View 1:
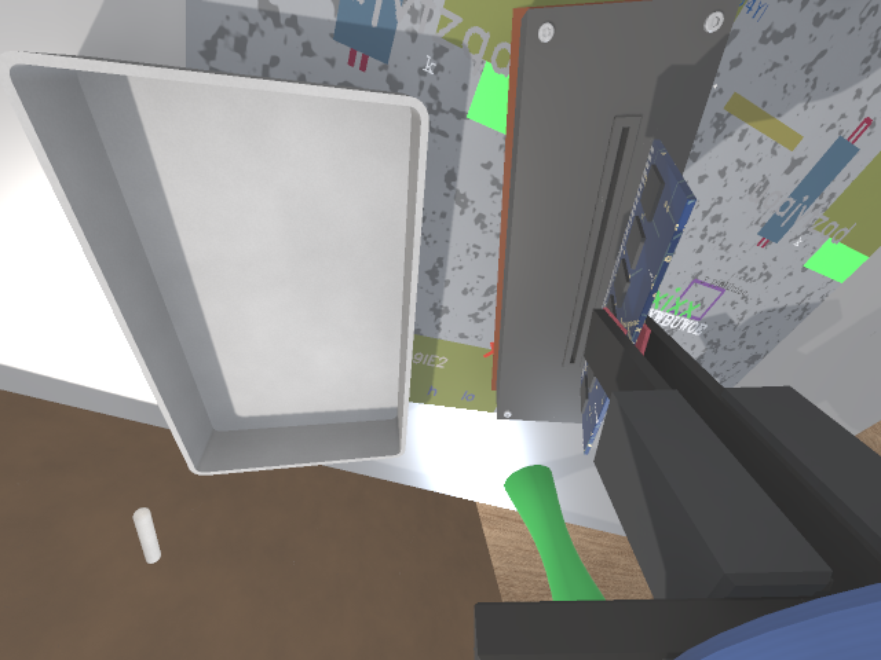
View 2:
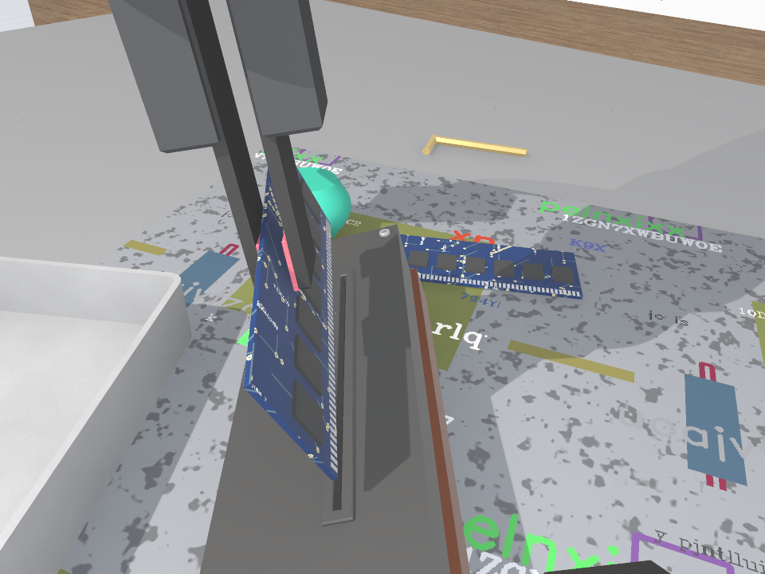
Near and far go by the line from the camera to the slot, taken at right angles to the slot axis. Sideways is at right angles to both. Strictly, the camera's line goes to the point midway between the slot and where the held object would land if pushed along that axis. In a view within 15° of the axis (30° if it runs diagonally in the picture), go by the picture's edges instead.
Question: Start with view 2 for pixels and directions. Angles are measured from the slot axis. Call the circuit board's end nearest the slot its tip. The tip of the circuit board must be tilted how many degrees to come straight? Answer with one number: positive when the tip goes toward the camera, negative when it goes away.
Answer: +5°

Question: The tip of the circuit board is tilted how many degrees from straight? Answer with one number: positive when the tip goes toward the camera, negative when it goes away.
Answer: -5°

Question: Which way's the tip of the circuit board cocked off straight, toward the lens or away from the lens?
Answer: Away

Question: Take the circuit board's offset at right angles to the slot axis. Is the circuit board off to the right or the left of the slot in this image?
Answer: The right

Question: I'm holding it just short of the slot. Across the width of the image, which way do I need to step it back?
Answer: To the left.

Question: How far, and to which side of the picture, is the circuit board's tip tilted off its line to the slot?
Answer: 10° to the right
